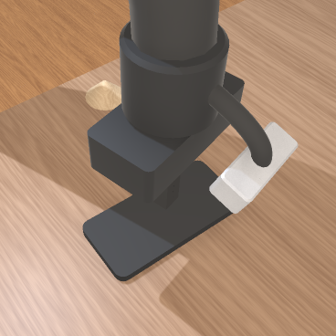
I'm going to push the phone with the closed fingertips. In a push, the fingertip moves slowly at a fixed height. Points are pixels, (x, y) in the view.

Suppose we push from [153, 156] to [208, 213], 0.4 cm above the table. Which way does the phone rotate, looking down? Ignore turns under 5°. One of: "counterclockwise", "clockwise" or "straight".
clockwise
